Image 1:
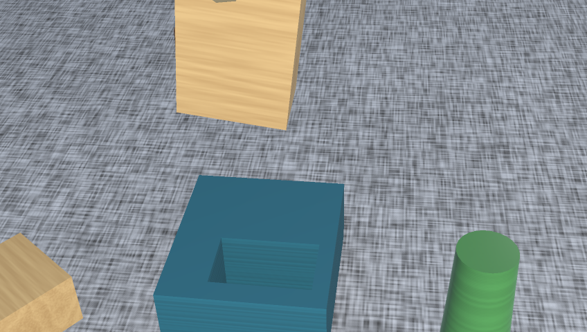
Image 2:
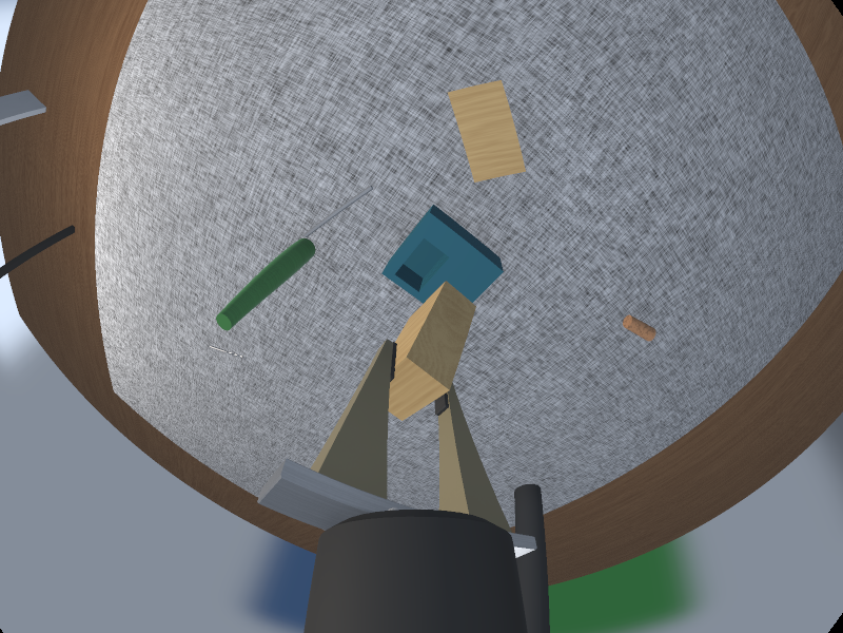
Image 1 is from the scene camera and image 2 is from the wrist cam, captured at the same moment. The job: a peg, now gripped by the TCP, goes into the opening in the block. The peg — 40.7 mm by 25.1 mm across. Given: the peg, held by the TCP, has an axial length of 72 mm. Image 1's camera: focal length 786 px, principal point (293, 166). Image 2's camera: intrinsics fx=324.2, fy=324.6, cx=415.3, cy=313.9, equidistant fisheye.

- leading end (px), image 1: (237, 99)
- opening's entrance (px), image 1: (264, 262)
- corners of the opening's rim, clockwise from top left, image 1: (221, 237), (319, 244), (311, 290), (207, 281)
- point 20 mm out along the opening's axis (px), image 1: (261, 225)
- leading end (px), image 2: (441, 312)
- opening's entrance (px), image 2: (421, 266)
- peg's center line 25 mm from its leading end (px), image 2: (430, 335)
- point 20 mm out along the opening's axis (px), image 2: (418, 276)
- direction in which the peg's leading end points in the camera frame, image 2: [0.31, -0.54, 0.78]
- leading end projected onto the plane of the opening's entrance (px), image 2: (447, 271)
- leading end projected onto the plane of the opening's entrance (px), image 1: (249, 229)
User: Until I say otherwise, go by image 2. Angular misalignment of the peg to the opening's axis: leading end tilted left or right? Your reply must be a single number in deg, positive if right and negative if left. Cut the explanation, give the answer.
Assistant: +9
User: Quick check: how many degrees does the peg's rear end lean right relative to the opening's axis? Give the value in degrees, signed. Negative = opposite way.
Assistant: -9
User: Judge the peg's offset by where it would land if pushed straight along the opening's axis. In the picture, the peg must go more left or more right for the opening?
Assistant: More left
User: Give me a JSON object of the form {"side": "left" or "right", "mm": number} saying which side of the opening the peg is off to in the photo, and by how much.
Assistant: {"side": "right", "mm": 21.7}
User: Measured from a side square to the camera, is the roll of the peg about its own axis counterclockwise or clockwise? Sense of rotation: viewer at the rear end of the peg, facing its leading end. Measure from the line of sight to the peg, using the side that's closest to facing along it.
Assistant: clockwise
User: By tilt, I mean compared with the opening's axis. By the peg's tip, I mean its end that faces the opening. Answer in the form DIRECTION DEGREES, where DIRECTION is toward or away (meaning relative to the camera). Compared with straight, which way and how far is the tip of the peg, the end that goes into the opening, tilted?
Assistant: toward 4
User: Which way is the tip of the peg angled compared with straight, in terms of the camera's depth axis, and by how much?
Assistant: Toward the camera, 4°
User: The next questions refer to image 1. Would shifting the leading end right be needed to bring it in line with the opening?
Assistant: yes
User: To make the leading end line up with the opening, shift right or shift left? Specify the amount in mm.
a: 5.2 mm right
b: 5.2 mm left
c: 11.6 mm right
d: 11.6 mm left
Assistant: a
